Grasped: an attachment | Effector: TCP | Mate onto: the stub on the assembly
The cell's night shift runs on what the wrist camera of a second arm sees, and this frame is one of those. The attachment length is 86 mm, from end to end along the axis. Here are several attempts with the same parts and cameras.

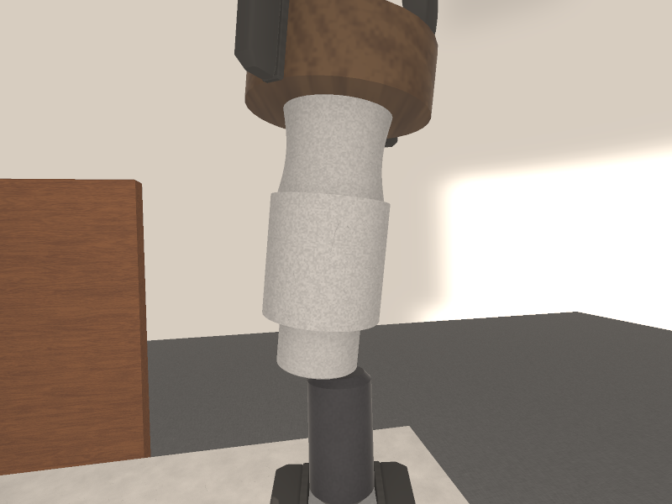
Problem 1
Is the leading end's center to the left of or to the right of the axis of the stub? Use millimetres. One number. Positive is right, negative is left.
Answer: -6.3

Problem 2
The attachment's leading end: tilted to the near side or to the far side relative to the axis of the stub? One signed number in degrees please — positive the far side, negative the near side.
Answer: 6

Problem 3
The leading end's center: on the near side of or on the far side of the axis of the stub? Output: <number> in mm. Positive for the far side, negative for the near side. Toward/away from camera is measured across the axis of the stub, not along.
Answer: -0.2

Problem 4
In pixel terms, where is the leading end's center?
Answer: [317, 362]

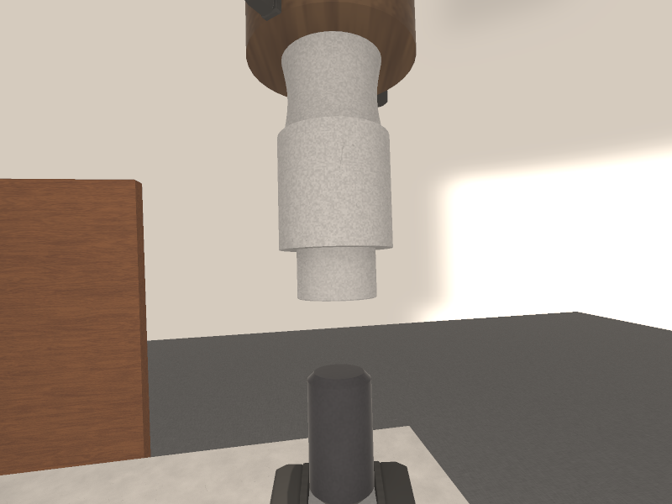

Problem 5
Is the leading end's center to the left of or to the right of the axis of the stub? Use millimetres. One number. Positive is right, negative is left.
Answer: 0.0

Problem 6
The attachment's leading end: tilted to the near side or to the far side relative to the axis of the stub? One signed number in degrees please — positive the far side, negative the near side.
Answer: 0

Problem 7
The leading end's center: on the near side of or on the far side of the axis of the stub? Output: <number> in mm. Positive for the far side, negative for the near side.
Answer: 0.0

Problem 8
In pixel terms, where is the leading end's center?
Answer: [337, 297]

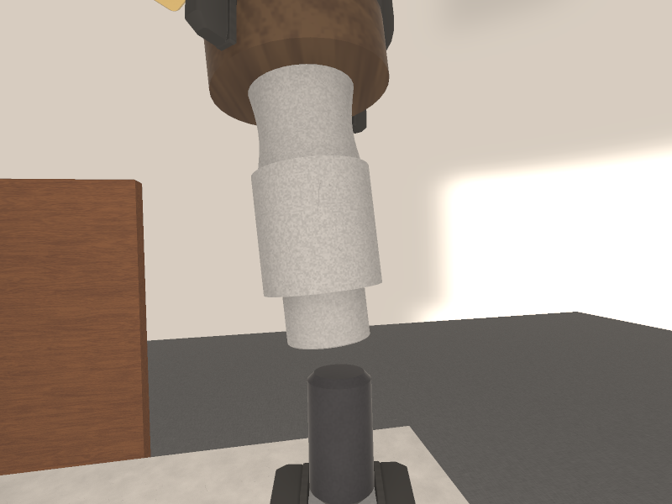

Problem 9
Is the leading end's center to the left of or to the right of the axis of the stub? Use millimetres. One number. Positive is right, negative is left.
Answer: -2.6

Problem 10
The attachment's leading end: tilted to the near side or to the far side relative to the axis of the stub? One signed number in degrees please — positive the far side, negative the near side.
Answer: 1

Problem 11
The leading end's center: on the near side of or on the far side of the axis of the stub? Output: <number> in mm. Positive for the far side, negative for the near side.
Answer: -3.6

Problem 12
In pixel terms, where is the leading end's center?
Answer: [329, 338]

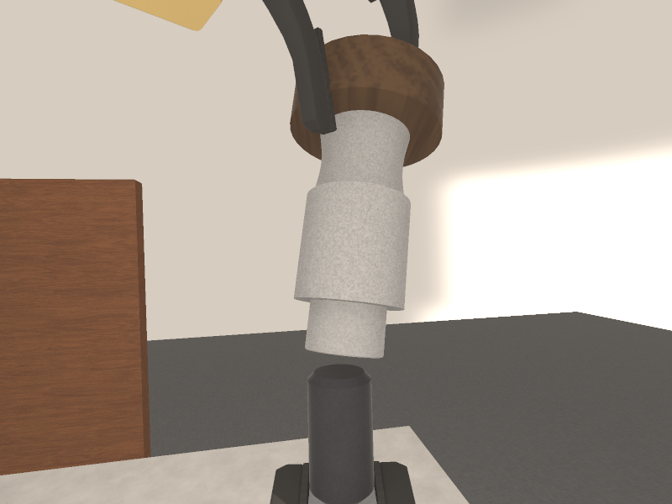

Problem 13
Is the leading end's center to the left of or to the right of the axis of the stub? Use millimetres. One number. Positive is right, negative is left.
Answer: 1.5

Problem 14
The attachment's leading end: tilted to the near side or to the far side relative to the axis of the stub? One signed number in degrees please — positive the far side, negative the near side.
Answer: -10

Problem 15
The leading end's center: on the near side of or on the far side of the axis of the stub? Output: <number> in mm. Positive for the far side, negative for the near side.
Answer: 1.0

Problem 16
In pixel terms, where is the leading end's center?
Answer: [343, 352]

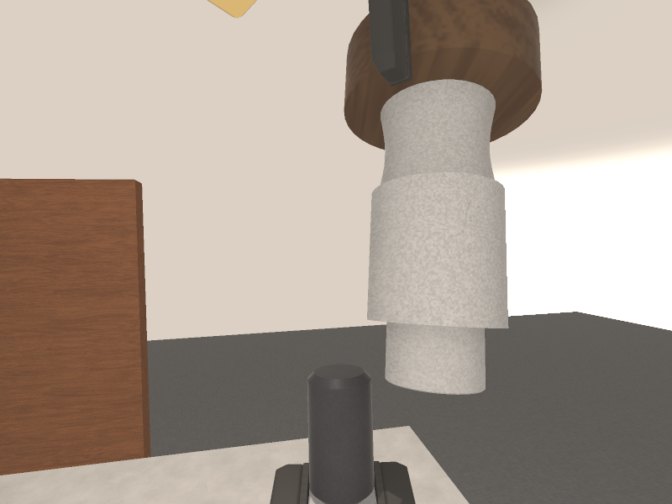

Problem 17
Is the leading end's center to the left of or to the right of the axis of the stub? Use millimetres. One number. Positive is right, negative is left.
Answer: 24.4

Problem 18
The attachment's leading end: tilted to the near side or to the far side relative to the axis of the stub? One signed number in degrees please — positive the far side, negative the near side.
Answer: -7

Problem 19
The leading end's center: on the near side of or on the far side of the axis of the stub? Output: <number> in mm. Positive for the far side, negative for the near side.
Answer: -14.2

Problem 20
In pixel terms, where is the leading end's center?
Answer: [433, 382]

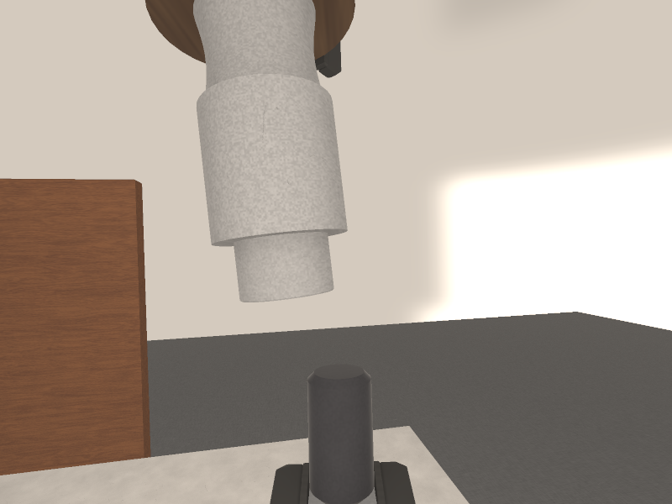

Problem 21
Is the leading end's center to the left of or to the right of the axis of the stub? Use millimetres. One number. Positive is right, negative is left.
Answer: -13.1

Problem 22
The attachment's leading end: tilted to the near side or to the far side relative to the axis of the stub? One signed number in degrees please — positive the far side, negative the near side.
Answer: 1

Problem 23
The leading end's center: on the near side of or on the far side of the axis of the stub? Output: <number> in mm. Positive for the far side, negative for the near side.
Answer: -14.7

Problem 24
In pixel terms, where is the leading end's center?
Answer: [287, 294]

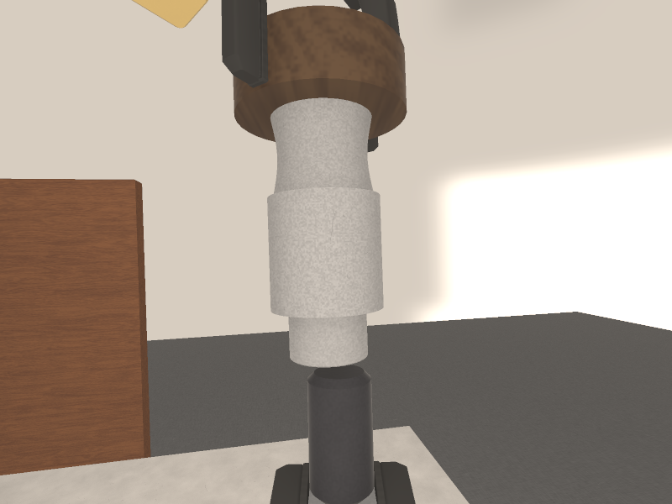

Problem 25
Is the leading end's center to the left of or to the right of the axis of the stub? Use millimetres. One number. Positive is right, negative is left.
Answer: -2.8

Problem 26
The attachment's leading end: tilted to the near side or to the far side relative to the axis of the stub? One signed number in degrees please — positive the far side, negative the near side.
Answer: 2

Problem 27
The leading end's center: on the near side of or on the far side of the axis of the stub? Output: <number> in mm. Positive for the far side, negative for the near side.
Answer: 2.3

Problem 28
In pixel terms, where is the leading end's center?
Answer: [329, 355]

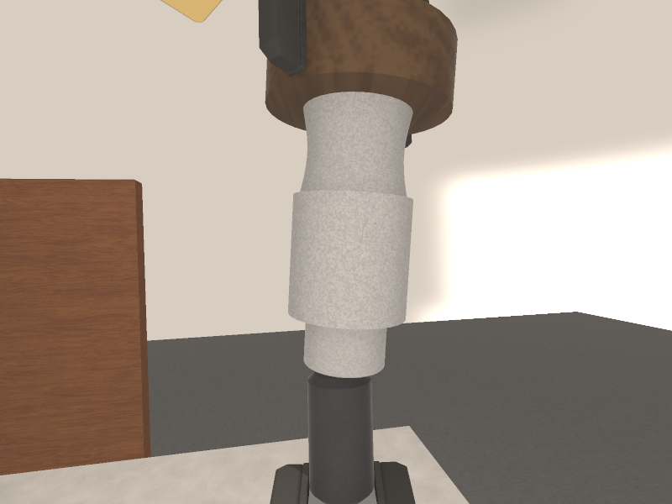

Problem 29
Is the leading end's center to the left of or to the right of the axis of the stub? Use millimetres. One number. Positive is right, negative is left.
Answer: 1.5

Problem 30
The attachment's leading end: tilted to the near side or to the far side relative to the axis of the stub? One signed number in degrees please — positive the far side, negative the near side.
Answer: 6

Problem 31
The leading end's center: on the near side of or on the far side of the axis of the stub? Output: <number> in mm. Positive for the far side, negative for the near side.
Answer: -1.1

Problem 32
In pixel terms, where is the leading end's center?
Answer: [343, 361]
